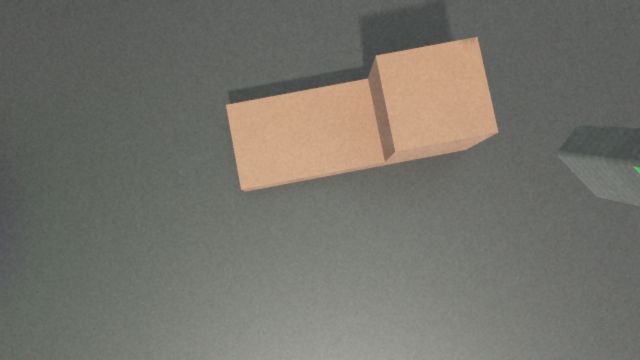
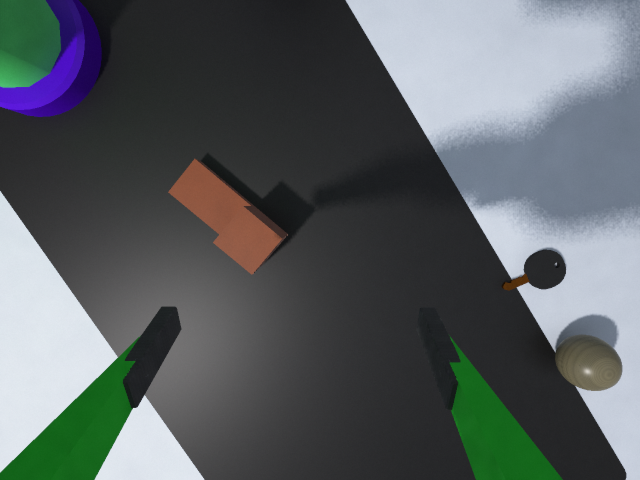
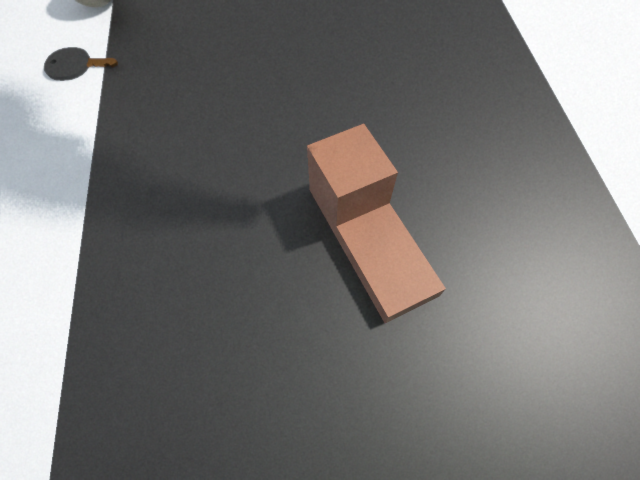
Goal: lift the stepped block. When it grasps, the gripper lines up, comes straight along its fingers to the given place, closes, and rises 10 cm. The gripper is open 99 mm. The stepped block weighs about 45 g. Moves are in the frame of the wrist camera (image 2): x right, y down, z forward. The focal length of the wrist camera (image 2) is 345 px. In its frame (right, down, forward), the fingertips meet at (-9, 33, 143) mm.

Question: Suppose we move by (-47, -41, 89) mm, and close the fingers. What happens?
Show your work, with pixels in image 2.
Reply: Open fingertips: (163, 227) and (310, 228)
Their height above the table: 16 mm
Way in: clear.
The fingers overlap it by 23 mm from their tips.
Width at the pads: 42 mm
Once gripped, the pads press on it head-on.
Weight: about 45 g
Center of mass: (239, 225)
The pads can hold that.
Answer: It's held firmly, and lifts cleanly.

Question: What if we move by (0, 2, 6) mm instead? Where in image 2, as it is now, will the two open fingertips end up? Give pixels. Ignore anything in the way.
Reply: (185, 318) and (413, 319)

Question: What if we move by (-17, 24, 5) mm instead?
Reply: (146, 370) and (375, 372)

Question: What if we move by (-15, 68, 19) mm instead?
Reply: (164, 452) and (374, 453)

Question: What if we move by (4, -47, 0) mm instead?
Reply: (190, 205) and (428, 205)

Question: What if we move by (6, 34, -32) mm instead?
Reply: (157, 445) and (463, 447)

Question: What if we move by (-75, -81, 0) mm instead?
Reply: (0, 123) and (237, 122)

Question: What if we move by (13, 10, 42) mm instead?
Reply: (235, 318) and (419, 318)

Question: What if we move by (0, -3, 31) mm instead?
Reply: (204, 298) and (400, 299)
